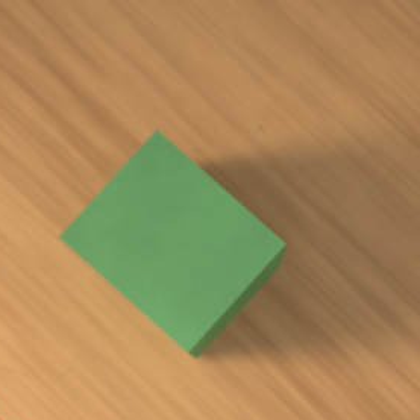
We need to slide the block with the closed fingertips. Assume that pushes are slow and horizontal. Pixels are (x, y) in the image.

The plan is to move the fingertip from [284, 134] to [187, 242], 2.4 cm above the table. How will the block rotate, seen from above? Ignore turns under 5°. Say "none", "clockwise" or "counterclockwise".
none
